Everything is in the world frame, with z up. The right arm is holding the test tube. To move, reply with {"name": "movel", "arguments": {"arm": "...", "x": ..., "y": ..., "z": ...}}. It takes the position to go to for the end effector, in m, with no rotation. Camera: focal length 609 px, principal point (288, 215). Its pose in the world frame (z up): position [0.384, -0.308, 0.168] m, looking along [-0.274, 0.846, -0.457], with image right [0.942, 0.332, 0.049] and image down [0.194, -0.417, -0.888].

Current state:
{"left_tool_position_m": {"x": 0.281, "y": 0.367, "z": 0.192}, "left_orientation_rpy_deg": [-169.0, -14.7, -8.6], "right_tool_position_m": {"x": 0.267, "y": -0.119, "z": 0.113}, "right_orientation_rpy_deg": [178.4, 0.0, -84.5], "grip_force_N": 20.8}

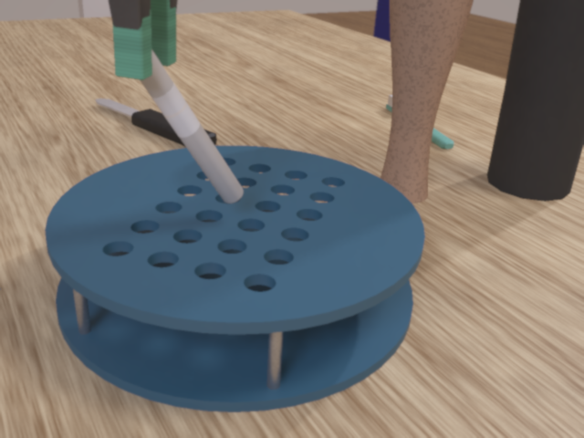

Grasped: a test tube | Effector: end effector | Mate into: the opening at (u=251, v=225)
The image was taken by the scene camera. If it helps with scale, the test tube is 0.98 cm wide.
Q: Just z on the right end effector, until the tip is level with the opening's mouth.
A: {"name": "movel", "arguments": {"arm": "right", "x": 0.267, "y": -0.119, "z": 0.100}}

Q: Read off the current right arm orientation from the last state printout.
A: [178.4, 0.0, -84.5]
